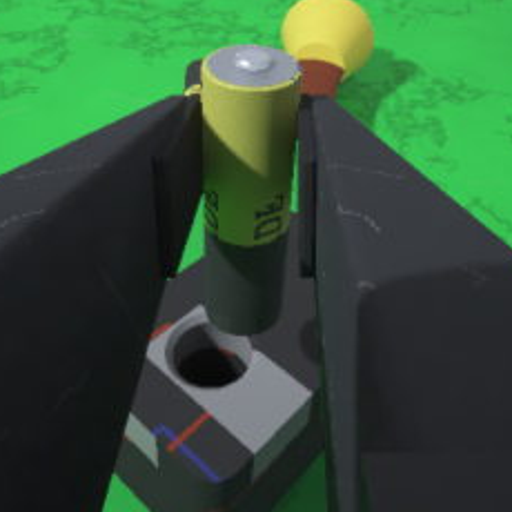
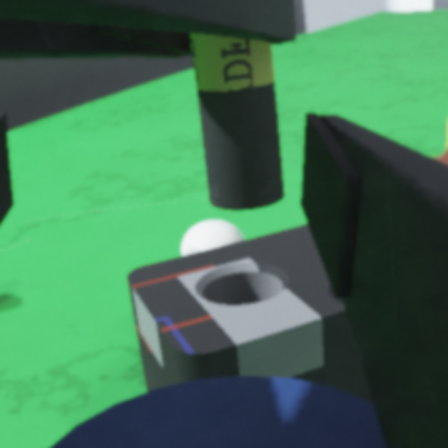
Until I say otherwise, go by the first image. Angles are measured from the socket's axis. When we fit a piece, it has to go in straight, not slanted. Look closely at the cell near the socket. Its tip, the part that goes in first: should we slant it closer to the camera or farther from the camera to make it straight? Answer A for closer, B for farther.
B
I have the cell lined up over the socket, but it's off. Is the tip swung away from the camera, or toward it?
Toward the camera.
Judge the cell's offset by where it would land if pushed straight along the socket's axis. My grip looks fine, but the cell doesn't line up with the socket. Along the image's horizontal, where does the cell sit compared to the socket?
To the right of it.
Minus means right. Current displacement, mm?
-6 mm
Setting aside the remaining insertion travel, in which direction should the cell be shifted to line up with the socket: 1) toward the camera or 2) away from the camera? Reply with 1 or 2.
2
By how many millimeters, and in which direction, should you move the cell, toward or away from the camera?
6 mm away from the camera
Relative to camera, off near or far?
Near
